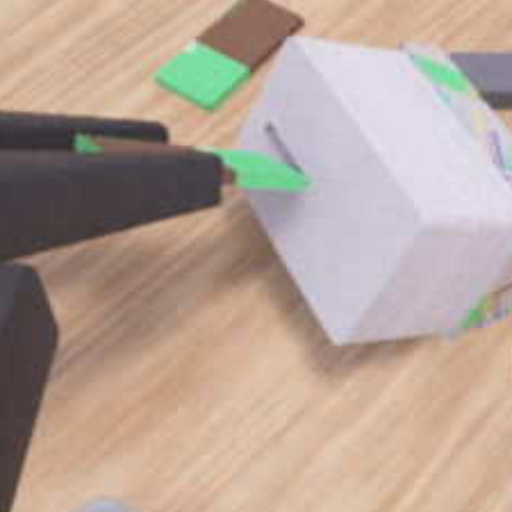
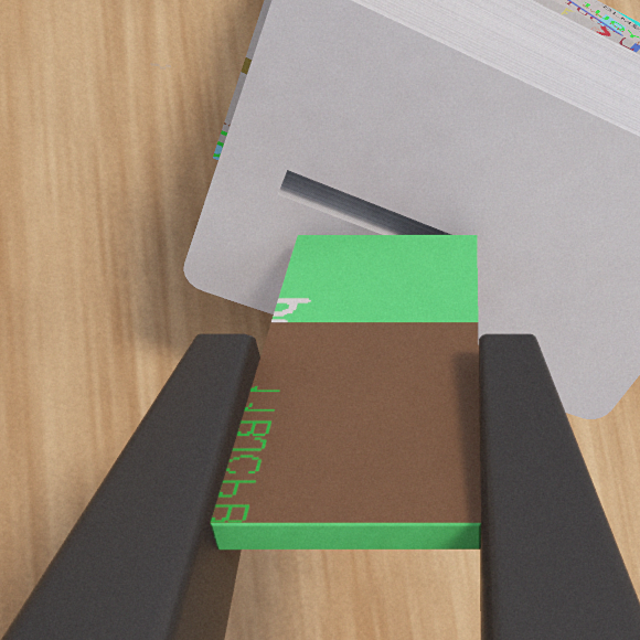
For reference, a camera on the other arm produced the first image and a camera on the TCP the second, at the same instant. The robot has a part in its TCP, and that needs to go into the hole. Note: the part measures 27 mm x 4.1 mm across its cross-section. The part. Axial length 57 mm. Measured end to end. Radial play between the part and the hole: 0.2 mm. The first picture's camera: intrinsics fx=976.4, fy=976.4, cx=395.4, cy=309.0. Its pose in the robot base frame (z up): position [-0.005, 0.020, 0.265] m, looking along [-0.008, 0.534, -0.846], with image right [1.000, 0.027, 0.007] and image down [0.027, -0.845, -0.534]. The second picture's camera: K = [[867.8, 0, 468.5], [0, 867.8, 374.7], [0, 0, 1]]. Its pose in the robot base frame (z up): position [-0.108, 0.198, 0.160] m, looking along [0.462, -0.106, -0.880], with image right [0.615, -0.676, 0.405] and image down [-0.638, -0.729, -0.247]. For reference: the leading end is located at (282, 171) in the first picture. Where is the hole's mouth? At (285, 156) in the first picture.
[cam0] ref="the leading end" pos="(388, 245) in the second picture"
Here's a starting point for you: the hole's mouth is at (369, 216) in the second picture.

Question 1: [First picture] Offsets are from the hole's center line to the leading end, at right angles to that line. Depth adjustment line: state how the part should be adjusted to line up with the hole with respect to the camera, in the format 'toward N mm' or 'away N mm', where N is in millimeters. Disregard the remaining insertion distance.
away 1.5 mm

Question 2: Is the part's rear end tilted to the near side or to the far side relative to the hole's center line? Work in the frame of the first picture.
far side

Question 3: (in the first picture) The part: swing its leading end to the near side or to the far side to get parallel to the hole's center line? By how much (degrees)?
far side, 3 deg

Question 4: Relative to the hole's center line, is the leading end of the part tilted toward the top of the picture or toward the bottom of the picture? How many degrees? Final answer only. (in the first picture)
down, 2 deg

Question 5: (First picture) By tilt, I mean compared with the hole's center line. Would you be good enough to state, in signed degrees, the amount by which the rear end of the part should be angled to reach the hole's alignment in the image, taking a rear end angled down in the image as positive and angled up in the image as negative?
+2°

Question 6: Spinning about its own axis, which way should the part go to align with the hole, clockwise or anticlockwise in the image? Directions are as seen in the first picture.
It should go clockwise.
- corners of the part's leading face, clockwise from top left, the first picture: (260, 153), (308, 177), (305, 191), (258, 165)
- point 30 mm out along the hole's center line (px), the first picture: (196, 151)
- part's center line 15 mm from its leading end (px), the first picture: (238, 167)
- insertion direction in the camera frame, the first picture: [0.74, -0.06, 0.67]
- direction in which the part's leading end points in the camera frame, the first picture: [0.77, -0.02, 0.64]
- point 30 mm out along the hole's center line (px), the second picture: (362, 339)
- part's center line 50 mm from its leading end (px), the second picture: (354, 485)
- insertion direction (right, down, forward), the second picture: [-0.06, -0.65, 0.76]
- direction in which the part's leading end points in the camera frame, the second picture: [0.00, -0.63, 0.78]
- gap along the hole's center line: 2.1 mm
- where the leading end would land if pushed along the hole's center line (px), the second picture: (388, 238)
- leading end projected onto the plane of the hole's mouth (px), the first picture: (288, 171)

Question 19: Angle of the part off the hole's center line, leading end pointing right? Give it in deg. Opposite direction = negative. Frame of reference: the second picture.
3
